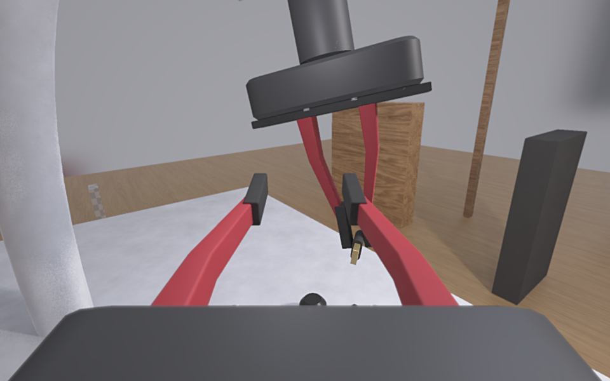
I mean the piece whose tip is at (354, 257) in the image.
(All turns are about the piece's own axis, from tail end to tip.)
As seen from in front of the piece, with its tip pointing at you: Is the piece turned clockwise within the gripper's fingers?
Yes

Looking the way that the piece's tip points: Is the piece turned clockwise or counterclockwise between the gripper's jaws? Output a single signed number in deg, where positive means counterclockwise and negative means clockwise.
19

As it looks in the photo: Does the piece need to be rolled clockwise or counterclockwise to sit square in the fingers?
Counterclockwise
